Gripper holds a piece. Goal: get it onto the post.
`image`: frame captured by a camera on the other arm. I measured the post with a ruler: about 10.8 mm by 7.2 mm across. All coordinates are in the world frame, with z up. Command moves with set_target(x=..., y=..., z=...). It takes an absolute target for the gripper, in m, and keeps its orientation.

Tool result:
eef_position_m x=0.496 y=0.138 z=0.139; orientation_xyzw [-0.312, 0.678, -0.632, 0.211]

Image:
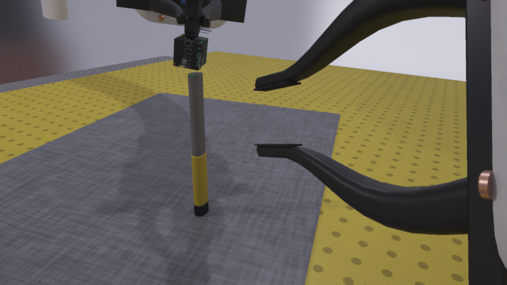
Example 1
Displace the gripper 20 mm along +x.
set_target(x=0.516, y=0.138, z=0.139)
